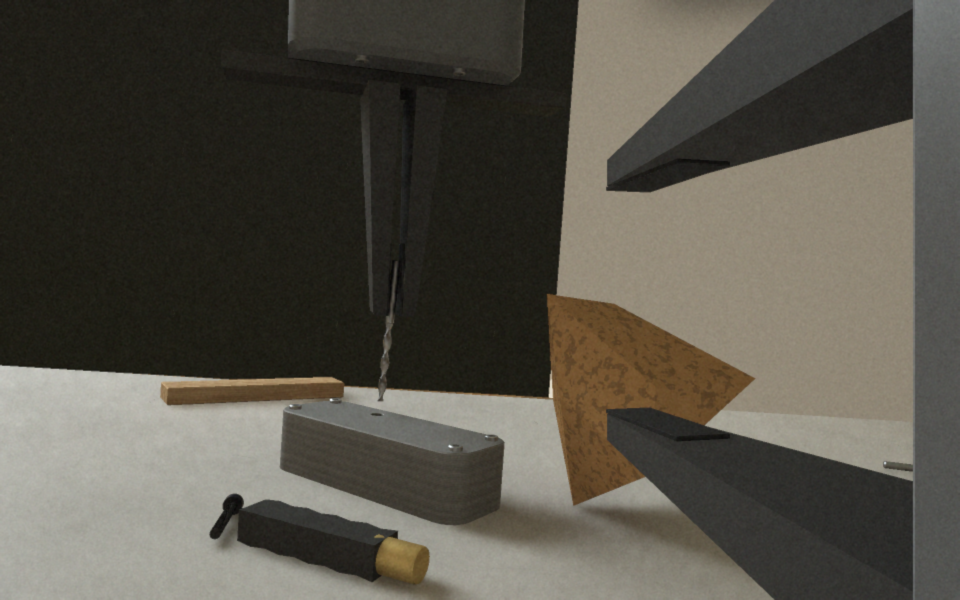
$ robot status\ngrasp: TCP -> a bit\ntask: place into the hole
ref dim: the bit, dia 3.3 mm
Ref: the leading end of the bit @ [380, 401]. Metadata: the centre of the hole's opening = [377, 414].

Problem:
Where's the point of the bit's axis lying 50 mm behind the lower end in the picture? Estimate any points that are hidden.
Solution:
[395, 271]
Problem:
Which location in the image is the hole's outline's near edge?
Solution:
[377, 415]
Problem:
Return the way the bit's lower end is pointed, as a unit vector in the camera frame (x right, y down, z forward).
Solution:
[-0.11, 0.99, -0.02]
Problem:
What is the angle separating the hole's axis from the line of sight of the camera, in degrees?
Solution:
78.0°
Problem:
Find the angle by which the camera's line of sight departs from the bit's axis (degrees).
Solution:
81.9°
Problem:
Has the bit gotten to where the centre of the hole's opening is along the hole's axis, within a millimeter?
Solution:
no
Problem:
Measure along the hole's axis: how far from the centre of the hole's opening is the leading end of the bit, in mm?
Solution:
4.4 mm
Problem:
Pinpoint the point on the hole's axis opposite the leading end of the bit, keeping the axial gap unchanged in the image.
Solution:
[378, 402]
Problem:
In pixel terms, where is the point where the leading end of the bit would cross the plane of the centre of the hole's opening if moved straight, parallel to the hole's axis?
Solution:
[379, 412]
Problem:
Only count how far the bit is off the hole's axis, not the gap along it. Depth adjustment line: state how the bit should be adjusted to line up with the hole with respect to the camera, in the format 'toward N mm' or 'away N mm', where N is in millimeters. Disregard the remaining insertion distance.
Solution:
toward 3.4 mm
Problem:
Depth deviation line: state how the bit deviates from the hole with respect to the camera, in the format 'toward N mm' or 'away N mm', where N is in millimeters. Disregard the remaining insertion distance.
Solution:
away 3.4 mm
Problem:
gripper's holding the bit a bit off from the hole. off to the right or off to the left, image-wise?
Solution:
to the right
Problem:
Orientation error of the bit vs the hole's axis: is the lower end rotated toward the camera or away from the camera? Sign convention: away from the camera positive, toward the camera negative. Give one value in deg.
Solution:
-2.8
